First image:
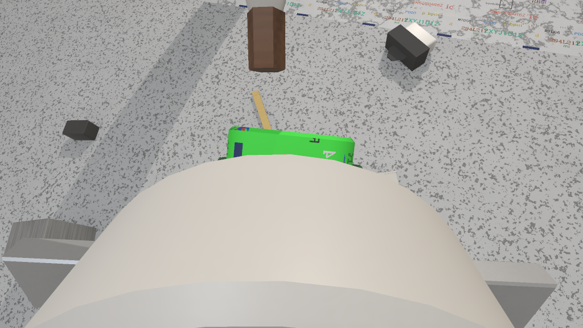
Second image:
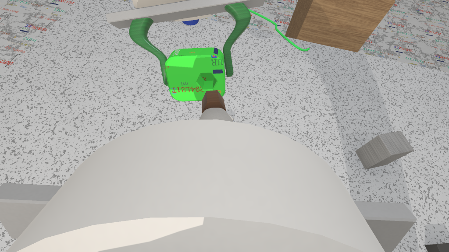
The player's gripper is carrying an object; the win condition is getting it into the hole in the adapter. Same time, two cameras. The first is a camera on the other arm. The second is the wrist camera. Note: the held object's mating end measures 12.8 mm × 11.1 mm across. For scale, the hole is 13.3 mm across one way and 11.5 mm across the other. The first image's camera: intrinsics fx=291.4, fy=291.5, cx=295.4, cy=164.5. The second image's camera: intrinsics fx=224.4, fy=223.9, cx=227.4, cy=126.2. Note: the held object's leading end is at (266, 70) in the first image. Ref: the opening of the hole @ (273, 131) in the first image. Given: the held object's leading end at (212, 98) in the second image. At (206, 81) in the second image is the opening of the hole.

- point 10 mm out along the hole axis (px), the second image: (205, 88)
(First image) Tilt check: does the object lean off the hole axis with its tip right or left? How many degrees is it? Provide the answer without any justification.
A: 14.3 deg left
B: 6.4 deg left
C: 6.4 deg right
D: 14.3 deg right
C
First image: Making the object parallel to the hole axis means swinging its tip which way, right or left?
left
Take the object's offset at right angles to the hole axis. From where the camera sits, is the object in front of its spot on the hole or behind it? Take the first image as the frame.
behind
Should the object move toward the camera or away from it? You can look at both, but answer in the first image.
toward
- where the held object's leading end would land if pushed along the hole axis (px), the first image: (261, 130)
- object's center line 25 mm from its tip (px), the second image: (214, 117)
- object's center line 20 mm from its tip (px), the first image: (265, 7)
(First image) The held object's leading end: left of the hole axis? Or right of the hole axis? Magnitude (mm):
left, 4.2 mm
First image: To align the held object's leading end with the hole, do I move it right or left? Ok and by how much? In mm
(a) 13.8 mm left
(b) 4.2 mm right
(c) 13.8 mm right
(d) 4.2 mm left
b
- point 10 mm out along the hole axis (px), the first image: (276, 101)
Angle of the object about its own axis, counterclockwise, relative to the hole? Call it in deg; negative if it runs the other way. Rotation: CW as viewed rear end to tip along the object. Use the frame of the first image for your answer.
-0.1
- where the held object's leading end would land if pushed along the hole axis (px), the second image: (213, 84)
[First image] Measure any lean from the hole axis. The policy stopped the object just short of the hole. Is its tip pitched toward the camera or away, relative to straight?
Its tip is pitched away from the camera.
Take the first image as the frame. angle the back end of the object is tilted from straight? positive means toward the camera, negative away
+4.8°
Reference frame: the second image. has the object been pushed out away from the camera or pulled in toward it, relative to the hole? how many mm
pushed out away from the camera, 1.1 mm
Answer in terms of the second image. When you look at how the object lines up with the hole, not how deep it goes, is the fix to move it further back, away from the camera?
No
